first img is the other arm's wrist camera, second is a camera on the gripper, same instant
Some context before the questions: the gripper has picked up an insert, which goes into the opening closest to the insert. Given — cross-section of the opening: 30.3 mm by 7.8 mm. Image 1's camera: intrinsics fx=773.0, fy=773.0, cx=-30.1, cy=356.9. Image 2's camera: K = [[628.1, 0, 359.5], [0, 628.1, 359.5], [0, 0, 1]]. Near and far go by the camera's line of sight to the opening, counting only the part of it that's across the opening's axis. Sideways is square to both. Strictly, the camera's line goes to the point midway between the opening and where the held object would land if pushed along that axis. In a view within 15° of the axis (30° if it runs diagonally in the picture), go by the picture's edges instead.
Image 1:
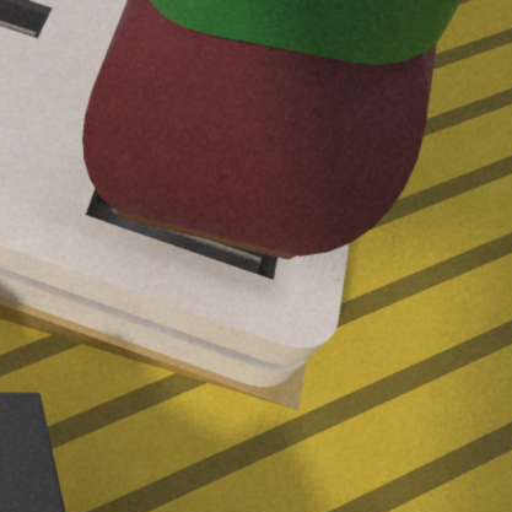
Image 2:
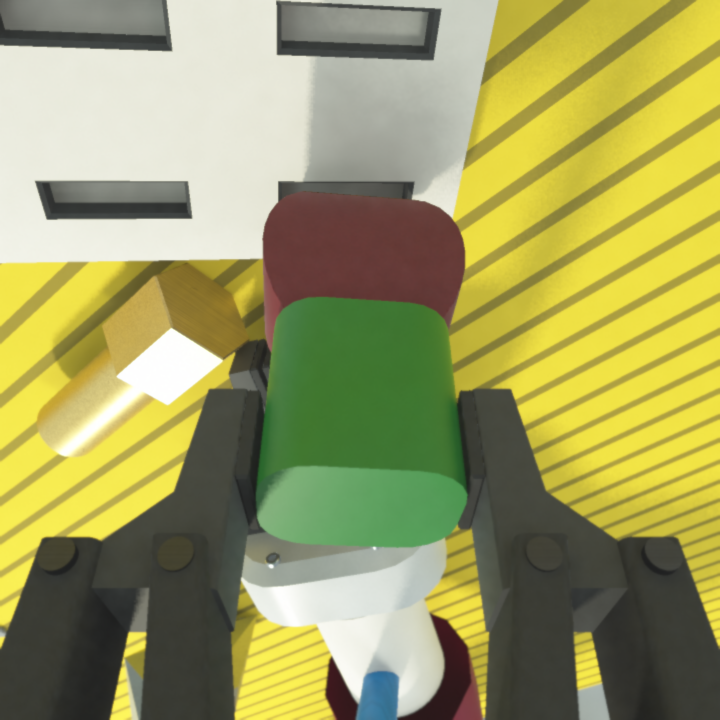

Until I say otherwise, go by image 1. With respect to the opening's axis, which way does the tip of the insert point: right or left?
Right
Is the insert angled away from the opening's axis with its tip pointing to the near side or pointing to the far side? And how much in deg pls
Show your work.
If it were straight, the insert would be seen about 44° from end-on
It's seen about 39° from end-on
Its rear end leans 44 - 39 = 5° to the near side, so its tip points to the far side
So: Far side, 5 deg
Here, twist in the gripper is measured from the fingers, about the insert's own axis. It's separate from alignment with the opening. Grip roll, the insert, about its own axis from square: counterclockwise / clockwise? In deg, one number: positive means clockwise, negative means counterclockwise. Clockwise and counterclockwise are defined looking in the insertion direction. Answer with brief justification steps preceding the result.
Across its tip, its midline runs from (125, 204) to (291, 245)
Square in the fingers, that would run from (123, 210) to (292, 239)
So it's rolled about 5° clockwise
So: 5
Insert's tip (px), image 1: (206, 224)
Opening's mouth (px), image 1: (184, 225)
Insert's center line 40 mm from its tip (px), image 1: (279, 18)
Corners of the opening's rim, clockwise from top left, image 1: (104, 179), (275, 237), (268, 273), (92, 212)
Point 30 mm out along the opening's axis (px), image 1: (261, 85)
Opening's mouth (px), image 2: (346, 200)
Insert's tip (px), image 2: (360, 206)
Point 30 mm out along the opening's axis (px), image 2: (364, 275)
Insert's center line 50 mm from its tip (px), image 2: (360, 363)
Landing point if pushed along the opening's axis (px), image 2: (358, 201)
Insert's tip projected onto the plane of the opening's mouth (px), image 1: (201, 232)
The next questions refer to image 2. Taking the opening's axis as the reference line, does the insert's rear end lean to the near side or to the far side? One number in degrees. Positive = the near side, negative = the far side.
-1
